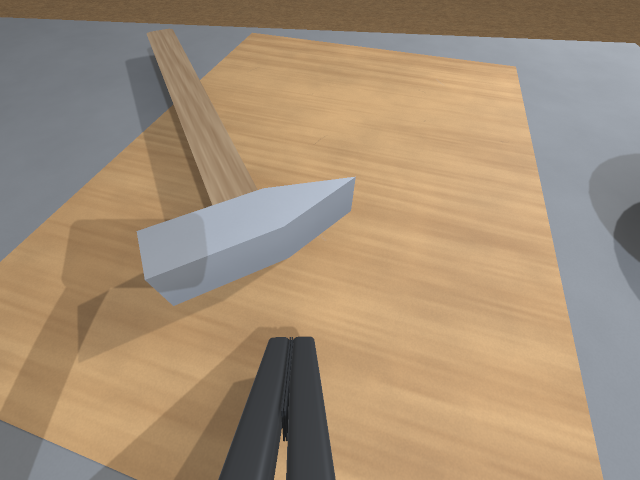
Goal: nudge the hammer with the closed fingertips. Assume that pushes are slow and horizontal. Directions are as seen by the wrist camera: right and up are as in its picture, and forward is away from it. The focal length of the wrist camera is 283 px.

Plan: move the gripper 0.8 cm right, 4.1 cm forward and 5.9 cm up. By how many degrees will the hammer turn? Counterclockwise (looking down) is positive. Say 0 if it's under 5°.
14
